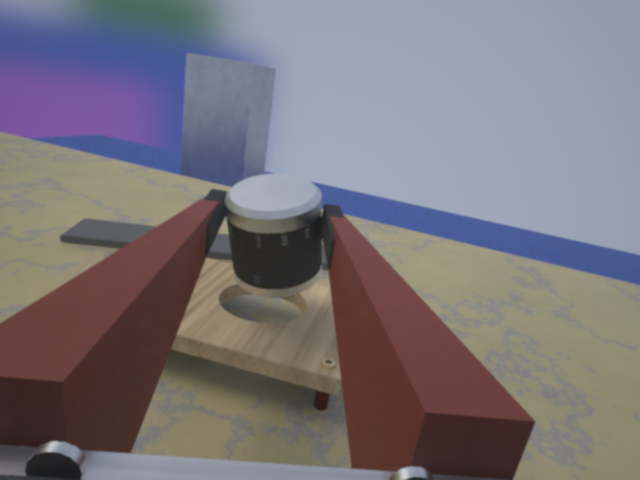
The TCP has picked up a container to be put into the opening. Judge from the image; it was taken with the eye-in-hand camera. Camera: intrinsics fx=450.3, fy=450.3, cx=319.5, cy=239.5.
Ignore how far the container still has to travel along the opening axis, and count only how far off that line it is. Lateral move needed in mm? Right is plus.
-4.7 mm
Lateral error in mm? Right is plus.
4.7 mm
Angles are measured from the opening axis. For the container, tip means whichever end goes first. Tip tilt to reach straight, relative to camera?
13° toward the camera.
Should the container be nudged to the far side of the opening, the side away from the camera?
Yes
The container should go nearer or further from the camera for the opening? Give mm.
Further, 4.0 mm.
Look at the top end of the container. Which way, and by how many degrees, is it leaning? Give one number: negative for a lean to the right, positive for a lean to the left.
+9°
